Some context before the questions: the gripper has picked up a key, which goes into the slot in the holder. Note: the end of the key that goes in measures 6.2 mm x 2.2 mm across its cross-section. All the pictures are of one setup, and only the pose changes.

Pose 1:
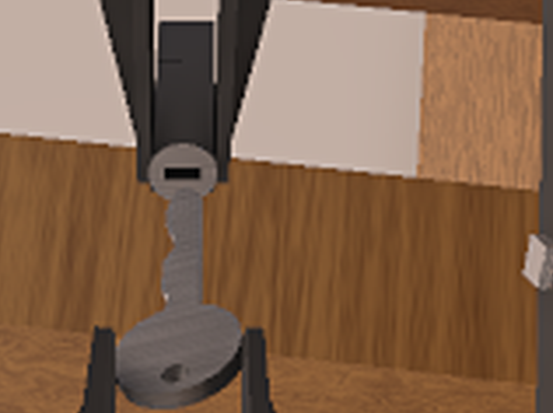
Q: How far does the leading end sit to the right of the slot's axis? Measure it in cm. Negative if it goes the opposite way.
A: 0.0
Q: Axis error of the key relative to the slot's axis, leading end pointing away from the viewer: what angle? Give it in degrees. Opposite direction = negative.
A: 0
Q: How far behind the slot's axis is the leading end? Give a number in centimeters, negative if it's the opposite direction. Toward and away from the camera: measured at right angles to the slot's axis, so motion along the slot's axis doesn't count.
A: -0.3
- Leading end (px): (184, 193)
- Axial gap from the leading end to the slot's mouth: 1.1 cm

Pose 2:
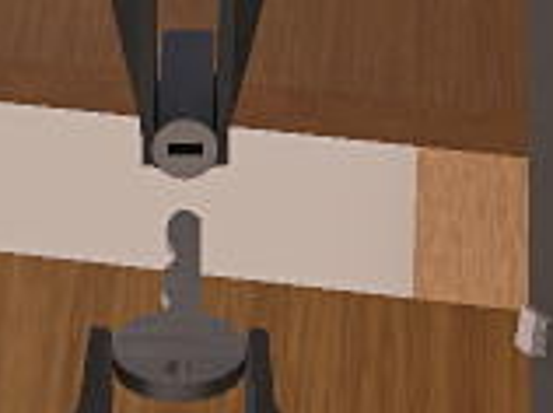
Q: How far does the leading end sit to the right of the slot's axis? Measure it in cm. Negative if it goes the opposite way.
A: 0.0
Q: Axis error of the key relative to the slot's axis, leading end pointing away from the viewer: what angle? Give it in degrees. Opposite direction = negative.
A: 0
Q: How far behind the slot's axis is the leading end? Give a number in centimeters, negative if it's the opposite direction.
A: 0.0
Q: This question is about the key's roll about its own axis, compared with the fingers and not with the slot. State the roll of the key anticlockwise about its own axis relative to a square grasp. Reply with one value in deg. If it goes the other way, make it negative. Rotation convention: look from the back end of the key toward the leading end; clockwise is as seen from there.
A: 0
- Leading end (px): (183, 215)
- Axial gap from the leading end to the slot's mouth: 2.6 cm

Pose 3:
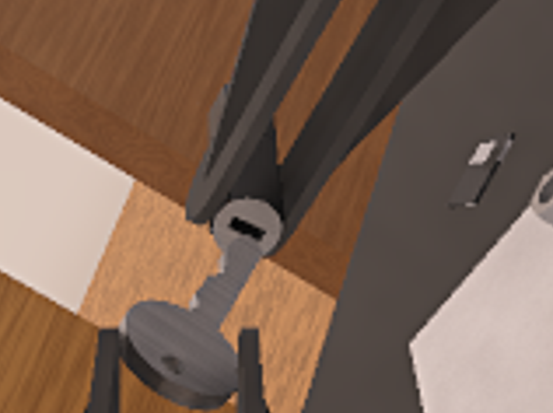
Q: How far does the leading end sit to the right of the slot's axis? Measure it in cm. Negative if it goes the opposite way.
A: 0.0
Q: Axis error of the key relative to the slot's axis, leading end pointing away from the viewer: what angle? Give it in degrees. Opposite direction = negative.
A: 7
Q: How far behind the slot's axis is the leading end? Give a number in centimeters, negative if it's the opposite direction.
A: -0.2
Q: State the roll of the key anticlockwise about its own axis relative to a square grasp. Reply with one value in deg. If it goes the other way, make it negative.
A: -30
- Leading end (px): (248, 242)
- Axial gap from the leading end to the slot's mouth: 0.8 cm

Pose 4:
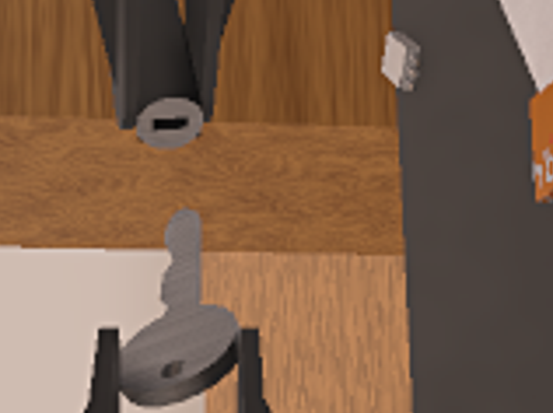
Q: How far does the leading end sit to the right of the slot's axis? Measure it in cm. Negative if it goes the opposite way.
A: -0.1
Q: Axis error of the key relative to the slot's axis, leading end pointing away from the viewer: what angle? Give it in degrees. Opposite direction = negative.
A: 19
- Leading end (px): (182, 215)
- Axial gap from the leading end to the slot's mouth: 2.3 cm

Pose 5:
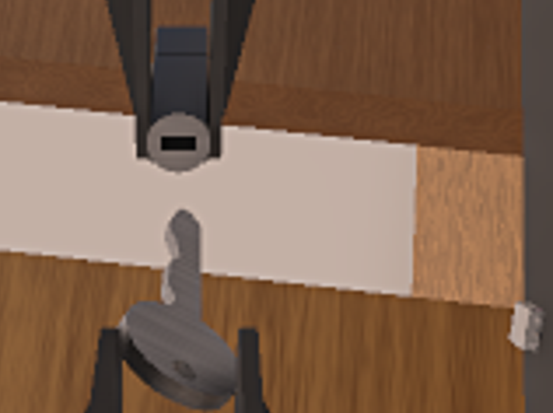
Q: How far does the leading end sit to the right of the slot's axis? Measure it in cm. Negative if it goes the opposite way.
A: 0.1
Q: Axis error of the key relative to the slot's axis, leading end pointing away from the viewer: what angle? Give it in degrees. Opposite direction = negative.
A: 0
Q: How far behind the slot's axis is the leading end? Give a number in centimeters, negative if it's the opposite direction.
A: -0.1
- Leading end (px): (183, 215)
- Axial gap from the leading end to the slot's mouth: 3.1 cm

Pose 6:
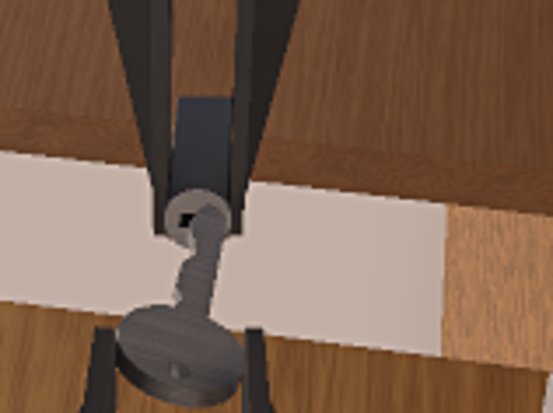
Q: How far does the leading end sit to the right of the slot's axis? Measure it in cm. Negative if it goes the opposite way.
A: 0.2
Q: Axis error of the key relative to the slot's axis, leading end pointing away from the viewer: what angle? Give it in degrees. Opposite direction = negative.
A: -4
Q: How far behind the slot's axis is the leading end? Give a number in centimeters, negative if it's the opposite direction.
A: -0.7
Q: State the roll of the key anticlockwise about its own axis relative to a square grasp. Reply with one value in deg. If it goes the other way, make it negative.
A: -16
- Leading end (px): (210, 210)
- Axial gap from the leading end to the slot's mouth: 1.1 cm

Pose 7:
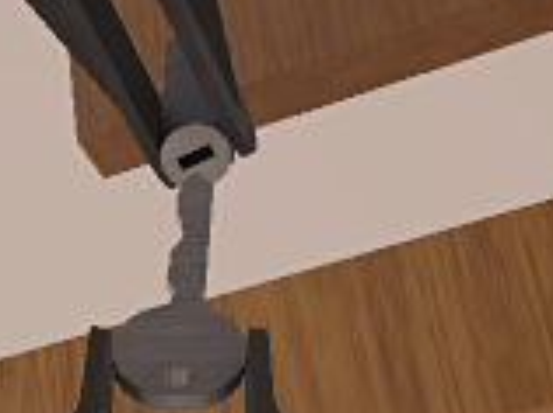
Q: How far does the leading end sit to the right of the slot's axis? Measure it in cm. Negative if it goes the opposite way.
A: 0.0
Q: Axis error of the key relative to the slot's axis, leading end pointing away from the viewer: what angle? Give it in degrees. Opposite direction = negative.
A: -10
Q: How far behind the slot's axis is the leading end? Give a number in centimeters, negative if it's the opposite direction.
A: 0.0
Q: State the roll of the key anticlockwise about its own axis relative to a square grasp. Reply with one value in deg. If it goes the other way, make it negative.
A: 0
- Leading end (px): (195, 179)
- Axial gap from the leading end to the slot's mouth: 0.8 cm

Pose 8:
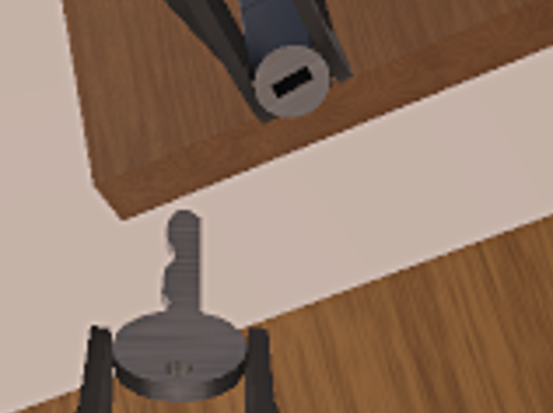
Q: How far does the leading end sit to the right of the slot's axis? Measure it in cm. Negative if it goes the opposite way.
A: -2.0
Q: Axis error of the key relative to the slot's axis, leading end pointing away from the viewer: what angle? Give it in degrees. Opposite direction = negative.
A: -2
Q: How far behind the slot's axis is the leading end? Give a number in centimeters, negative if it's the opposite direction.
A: 2.1
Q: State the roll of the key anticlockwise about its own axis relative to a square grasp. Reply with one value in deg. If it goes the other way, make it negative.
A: 0
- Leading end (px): (183, 215)
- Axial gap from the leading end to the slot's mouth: 0.1 cm
